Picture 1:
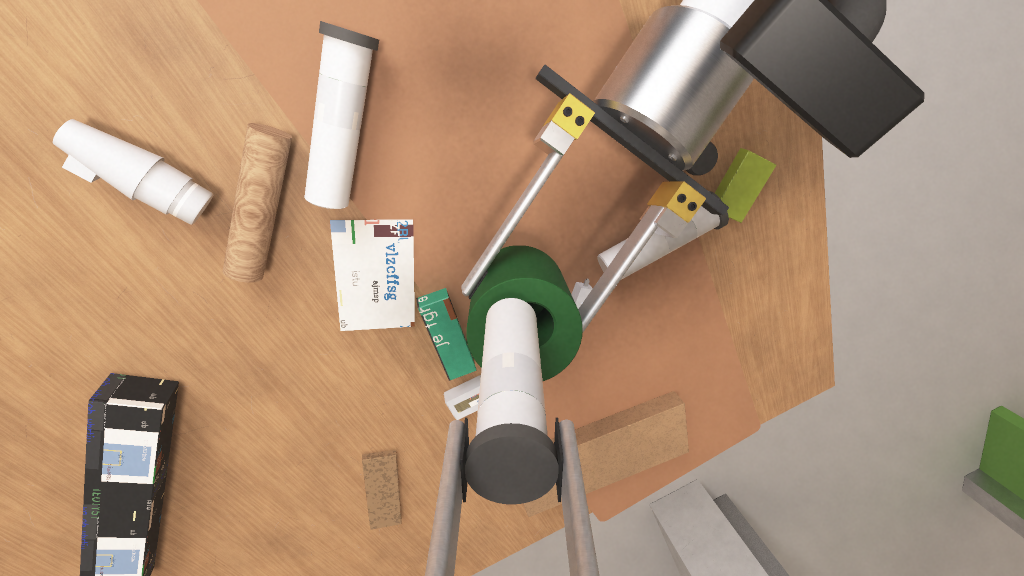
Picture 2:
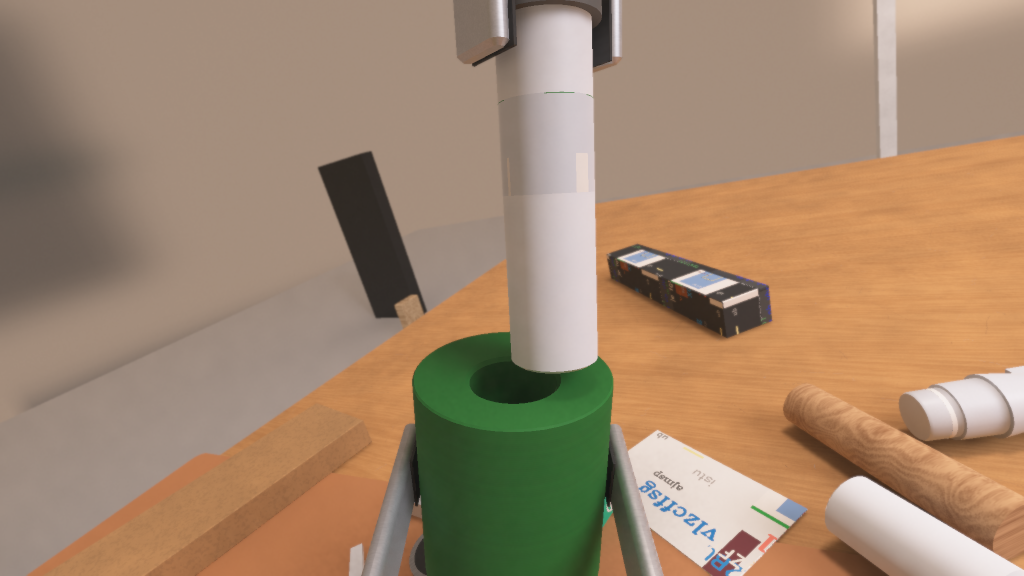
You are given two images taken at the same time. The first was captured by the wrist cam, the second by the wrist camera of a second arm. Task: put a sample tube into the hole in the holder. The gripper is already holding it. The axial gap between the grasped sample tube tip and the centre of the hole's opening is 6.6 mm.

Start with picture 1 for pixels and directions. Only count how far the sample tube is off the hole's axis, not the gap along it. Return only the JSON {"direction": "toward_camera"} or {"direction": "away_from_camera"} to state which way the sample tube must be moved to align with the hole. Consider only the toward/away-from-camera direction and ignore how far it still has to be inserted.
{"direction": "away_from_camera"}
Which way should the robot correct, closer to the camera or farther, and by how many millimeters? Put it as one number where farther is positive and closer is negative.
+8.6 mm
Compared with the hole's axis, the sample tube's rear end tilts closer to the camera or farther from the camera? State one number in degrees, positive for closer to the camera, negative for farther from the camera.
-8
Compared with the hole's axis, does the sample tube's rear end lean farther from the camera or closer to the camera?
farther
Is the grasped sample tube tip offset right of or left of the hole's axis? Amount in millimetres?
left, 8.7 mm
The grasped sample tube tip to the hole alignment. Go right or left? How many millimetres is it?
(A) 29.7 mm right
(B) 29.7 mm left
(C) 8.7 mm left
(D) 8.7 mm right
D
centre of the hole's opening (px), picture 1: (529, 327)
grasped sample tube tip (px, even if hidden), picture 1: (511, 319)
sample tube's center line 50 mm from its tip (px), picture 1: (511, 380)
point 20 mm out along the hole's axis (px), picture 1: (532, 343)
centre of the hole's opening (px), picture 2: (513, 377)
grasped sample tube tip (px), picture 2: (554, 359)
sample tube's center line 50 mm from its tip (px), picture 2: (548, 188)
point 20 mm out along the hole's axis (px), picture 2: (513, 316)
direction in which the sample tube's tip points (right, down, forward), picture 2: [0.05, 0.98, 0.19]
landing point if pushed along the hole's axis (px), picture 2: (553, 378)
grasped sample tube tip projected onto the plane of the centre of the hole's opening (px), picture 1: (510, 314)
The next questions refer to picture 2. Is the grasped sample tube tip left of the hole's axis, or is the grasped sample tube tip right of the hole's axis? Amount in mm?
right, 12.3 mm
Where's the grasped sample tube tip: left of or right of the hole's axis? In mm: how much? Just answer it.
right, 12.3 mm
